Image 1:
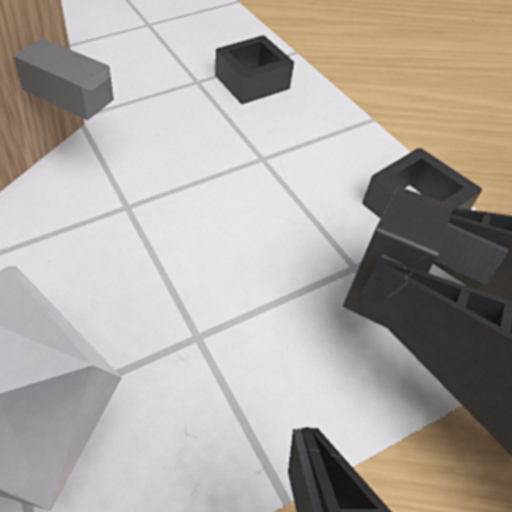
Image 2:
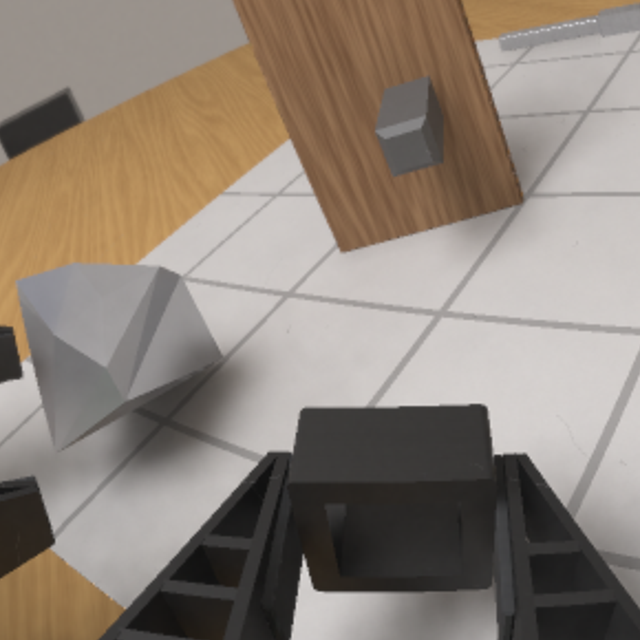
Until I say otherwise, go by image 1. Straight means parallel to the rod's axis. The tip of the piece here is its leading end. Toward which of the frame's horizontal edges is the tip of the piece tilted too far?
Toward the bottom edge
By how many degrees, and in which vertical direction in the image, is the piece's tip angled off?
2.1° down
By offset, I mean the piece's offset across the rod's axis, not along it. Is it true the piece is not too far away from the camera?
No
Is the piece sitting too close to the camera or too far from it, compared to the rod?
Too far
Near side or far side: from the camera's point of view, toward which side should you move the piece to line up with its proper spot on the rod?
Near side
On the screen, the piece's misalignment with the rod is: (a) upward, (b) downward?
(b) downward
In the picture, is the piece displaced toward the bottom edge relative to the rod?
Yes
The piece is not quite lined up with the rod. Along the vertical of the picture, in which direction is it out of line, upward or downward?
Downward
